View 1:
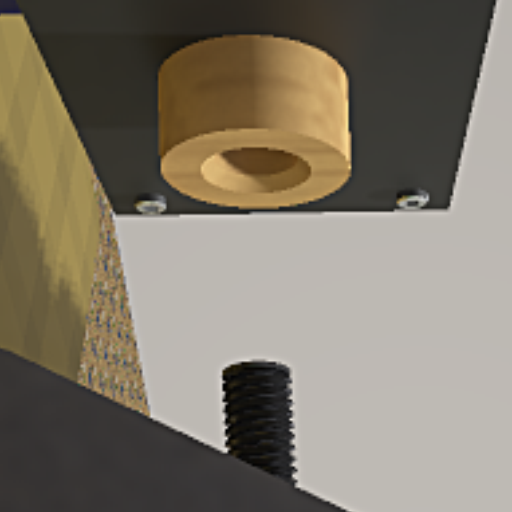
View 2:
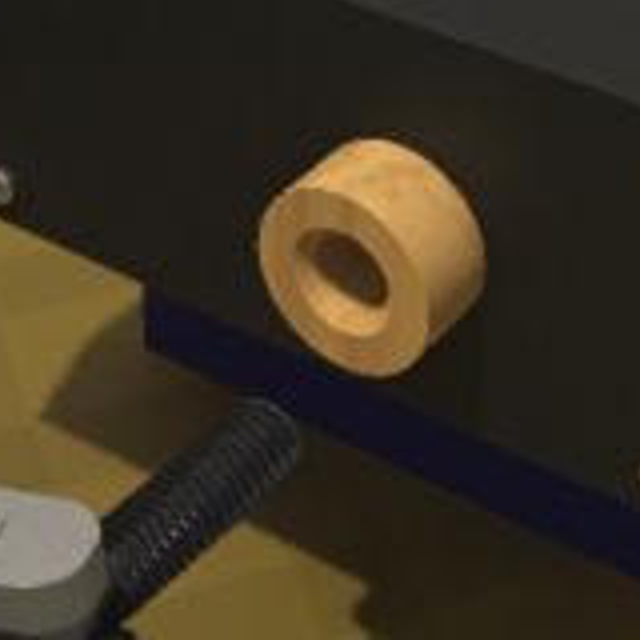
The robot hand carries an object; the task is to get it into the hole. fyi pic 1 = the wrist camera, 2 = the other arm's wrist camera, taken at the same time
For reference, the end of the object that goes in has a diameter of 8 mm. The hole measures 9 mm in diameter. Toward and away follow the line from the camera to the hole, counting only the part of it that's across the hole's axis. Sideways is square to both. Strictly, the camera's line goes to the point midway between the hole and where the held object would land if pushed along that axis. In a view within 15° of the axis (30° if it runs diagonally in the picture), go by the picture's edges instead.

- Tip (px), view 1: x=256, y=370
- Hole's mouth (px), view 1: x=256, y=171
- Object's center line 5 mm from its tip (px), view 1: x=258, y=414
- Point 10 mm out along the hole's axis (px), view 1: x=259, y=261
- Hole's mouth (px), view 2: x=341, y=282
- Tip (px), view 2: x=270, y=435
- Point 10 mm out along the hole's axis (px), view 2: x=278, y=337
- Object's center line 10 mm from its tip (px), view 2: x=196, y=499
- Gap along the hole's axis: 20.0 mm
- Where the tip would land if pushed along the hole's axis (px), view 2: x=400, y=316
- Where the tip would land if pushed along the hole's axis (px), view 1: x=250, y=196
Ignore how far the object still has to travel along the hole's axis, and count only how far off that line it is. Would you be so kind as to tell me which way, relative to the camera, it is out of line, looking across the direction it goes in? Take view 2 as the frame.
Toward the camera
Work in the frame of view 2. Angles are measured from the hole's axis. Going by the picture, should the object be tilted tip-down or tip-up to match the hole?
tip-up
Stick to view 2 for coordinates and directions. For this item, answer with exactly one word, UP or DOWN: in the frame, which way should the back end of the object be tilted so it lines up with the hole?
DOWN
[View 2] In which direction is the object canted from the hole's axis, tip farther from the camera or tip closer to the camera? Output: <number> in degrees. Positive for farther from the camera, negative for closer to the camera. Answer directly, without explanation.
0
